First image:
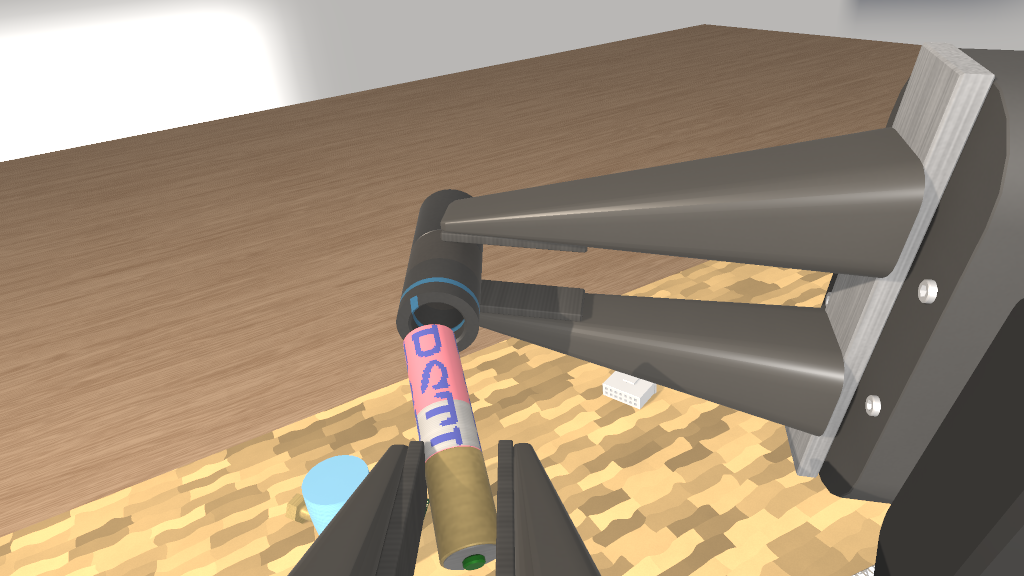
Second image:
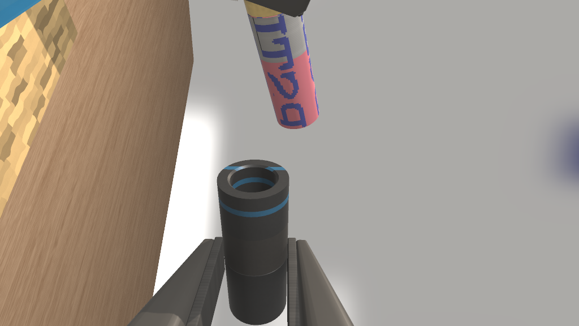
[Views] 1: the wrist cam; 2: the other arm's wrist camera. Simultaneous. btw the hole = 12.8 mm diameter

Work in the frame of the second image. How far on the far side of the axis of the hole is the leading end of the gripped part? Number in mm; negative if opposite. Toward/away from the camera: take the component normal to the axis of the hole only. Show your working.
The second image: tip at [298, 116], hole at [253, 177]
The first image: tip at [428, 339], hole at [437, 325]
Let g be the gap along the axis, d the offset away from the second image's camera, and s the offset to the right in the second image
s ≈ 11.6 mm
In the second image it looks 14.5 mm out along the axis: 0.84 g + 0.54 d - 0.04 s = 14.5
In the first image it looks -1.4 mm across the axis (right is positive): -0.98 d - 0.2 s = -1.4
Solving: g = 18.4 mm, d = -0.9 mm
Answer: -0.9
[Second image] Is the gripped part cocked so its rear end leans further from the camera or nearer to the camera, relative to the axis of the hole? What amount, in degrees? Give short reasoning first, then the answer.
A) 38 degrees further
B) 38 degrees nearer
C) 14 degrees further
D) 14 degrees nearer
If it were straight, the gripped part would be seen about 67° from end-on
It's seen about 53° from end-on
Its rear end leans 67 - 53 = 14° nearer to the camera, so its tip points further from the camera
Answer: D
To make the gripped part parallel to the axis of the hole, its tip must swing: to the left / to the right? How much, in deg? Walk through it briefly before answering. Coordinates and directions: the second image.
Tip at [298, 116]
20 mm back along its center line: [281, 39]
If it were straight, that would be at [301, 30]
The difference has a component of 20.9 px to the left
At about 4.72 px/mm, that's 20.9 / 4.72 = 4.4 mm
Its rear end leans asin(4.4 / 20) = 13° that way, so its tip points to the right
Answer: left, 13 degrees
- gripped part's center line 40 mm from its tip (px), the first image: [468, 533]
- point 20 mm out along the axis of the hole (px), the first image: [429, 386]
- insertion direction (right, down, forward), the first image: [-0.01, -0.59, 0.80]
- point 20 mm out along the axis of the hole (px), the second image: [250, 108]
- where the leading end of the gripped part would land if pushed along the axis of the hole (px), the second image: [296, 179]
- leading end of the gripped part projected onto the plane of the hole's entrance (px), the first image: [436, 285]
